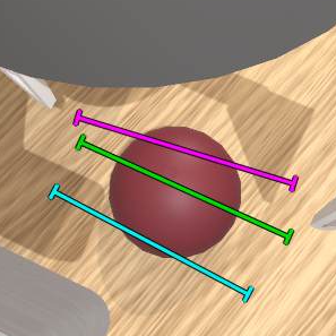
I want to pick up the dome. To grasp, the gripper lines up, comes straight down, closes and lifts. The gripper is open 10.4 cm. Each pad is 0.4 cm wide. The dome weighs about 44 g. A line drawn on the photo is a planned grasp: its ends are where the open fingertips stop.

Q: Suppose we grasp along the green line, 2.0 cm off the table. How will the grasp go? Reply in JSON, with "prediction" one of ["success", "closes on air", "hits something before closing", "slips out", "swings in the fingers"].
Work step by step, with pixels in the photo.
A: Open fingertips: (80, 142) and (288, 236)
Way in: clear.
The fingers overlap it by 1.3 cm from their tips.
They meet a corner or a slope.
That's too steep for friction to hold.
Answer: {"prediction": "slips out"}
